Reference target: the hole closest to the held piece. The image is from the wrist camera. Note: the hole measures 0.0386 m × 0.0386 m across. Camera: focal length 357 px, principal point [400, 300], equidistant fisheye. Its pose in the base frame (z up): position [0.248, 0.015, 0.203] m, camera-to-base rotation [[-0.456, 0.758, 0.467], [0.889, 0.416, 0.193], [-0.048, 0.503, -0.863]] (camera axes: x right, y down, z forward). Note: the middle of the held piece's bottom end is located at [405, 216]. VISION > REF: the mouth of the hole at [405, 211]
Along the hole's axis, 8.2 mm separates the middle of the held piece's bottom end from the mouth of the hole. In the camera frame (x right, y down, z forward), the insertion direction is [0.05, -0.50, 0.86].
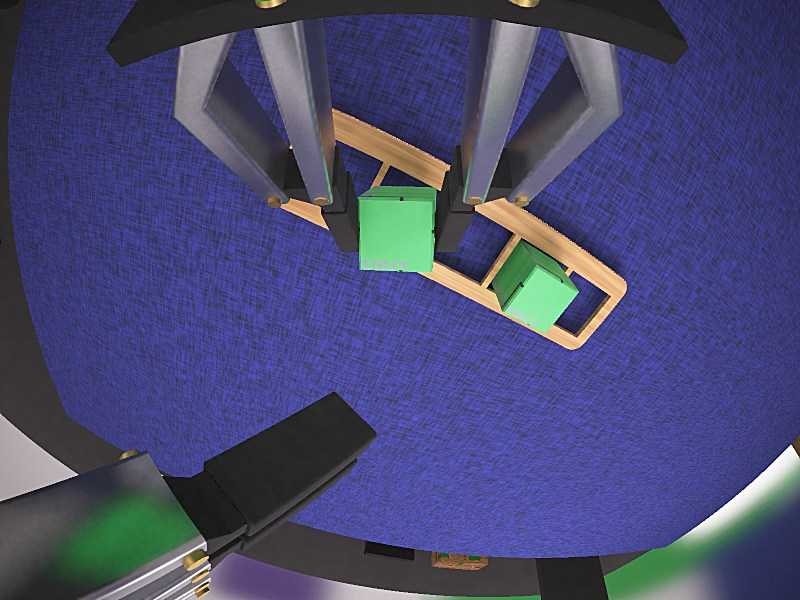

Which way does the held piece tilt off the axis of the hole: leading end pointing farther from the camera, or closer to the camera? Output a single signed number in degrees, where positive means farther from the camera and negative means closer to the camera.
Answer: 5
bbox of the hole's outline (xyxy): [359, 165, 453, 254]
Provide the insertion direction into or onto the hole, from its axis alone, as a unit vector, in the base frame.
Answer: [0.00, 0.00, -1.00]
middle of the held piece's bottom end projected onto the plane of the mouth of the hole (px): [405, 211]
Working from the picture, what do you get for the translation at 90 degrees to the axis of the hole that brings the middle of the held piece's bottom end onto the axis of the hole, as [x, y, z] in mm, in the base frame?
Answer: [-0.2, -0.1, 0.0]
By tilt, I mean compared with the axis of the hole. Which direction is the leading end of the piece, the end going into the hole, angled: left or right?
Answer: right
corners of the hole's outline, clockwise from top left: [390, 165], [453, 198], [419, 254], [359, 225]
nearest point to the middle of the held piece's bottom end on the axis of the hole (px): [405, 215]
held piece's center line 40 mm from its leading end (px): [395, 234]
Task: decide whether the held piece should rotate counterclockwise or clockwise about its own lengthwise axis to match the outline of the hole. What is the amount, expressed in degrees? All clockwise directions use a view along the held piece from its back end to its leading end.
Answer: clockwise, 27 degrees
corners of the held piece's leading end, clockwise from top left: [376, 187], [434, 189], [432, 244], [377, 242]
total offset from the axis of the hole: 0 mm
